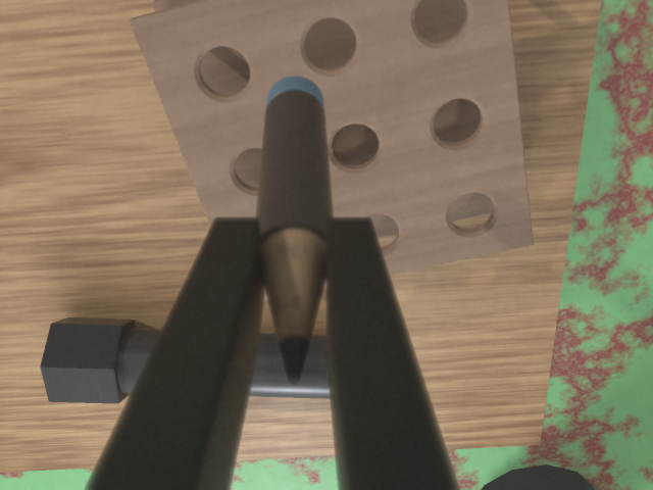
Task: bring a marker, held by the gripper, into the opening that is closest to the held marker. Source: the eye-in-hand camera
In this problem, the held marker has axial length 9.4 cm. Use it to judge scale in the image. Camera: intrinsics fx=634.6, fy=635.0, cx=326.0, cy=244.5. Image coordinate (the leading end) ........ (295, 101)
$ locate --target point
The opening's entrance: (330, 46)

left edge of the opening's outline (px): (304, 46)
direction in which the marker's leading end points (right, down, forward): [-0.04, -0.60, 0.80]
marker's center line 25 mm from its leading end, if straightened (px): (290, 136)
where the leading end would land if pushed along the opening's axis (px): (300, 60)
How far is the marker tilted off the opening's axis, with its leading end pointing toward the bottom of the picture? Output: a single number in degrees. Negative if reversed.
-6
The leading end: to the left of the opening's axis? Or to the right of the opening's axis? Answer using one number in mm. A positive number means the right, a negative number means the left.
-9.4
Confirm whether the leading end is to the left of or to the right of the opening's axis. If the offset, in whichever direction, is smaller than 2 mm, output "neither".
left
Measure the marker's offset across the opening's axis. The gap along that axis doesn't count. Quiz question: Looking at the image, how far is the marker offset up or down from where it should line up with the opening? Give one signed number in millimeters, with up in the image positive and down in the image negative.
-4.4 mm
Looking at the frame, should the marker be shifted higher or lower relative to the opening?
Higher
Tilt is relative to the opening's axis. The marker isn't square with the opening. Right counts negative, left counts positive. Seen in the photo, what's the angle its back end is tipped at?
-2°
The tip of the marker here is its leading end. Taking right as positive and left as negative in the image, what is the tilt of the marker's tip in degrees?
-2°
